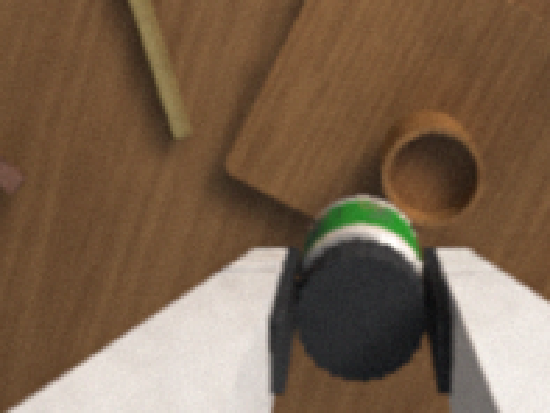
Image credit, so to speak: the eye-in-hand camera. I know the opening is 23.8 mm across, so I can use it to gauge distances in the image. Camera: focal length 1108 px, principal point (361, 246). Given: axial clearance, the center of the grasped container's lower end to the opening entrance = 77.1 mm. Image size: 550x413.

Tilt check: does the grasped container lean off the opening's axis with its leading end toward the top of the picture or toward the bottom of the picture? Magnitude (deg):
0°

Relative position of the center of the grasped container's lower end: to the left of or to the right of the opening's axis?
Left

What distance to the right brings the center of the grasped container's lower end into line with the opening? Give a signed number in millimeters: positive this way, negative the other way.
19.2

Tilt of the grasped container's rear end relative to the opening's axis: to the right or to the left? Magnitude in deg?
0°
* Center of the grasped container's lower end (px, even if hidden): (361, 250)
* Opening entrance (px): (433, 177)
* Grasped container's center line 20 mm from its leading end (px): (361, 277)
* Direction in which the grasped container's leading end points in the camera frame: [0.00, -0.24, 0.97]
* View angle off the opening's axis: 11°
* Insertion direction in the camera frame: [0.00, -0.24, 0.97]
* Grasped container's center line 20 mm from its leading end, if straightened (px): (361, 277)
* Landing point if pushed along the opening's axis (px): (361, 178)
